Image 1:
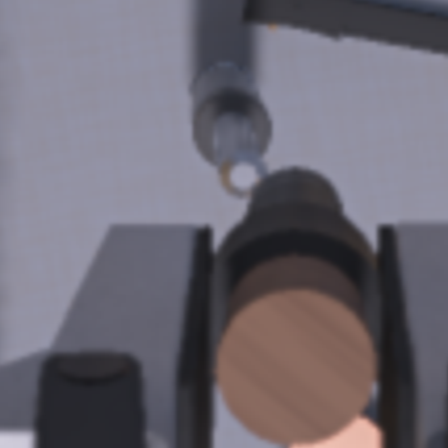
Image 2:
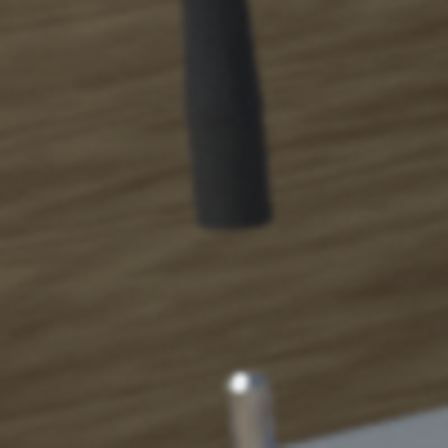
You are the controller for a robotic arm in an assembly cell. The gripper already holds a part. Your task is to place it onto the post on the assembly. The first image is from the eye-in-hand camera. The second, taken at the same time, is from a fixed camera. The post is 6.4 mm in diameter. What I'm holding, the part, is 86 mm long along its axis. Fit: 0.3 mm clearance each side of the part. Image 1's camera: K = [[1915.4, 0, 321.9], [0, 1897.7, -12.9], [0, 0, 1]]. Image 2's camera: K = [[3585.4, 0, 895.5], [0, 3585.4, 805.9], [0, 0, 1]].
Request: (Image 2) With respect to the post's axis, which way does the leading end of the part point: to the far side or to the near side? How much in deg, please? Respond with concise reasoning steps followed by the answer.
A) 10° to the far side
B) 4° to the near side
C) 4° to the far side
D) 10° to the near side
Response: If it were straight, the part would be seen about 74° from end-on
It's seen about 78° from end-on
Its rear end leans 78 - 74 = 4° to the far side, so its leading end points to the near side
Final answer: B

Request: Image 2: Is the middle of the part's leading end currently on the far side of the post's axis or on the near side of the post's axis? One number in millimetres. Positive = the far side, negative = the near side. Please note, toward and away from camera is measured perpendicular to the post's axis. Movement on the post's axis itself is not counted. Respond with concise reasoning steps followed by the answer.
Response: Leading end at (234, 223), post at (246, 372)
Gap along the axis ≈ 25.3 mm
Pushed straight on, it lands at (250, 383)
Its miss has a component of 11.0 px to the near side
Scale that way ≈ 2.06 px/mm
Offset = 11.0 / 2.06 = 5.3 mm
Final answer: -5.3
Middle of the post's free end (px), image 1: (243, 176)
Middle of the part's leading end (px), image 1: (295, 214)
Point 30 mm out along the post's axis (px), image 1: (252, 211)
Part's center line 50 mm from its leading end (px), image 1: (295, 286)
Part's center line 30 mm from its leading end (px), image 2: (216, 22)
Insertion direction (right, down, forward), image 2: [0.02, 0.90, 0.43]
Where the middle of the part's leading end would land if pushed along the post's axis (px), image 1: (283, 184)
